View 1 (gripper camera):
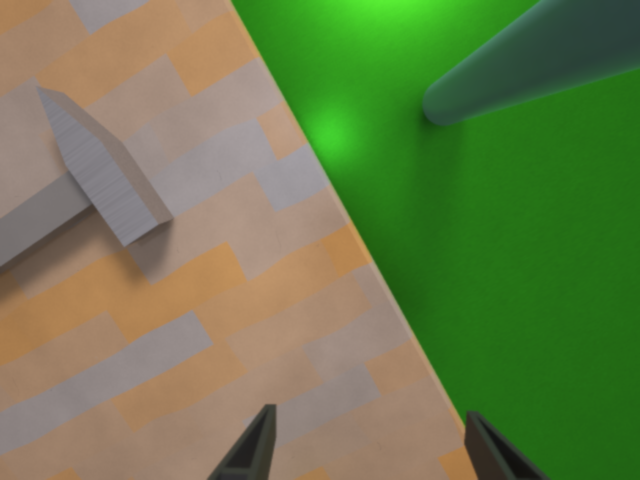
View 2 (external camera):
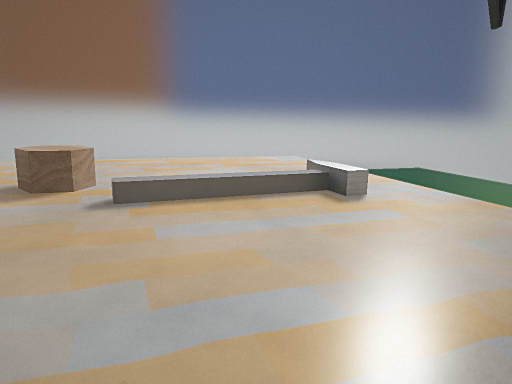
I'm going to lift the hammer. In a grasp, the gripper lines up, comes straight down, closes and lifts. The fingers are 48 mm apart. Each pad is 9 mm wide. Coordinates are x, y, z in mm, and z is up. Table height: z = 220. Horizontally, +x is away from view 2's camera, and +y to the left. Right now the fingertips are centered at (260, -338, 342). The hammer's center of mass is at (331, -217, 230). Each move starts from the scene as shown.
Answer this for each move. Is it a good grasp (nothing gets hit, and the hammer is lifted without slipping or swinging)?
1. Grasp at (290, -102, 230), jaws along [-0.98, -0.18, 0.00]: No
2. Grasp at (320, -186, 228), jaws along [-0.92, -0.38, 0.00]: Yes
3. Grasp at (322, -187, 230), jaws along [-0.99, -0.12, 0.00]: No
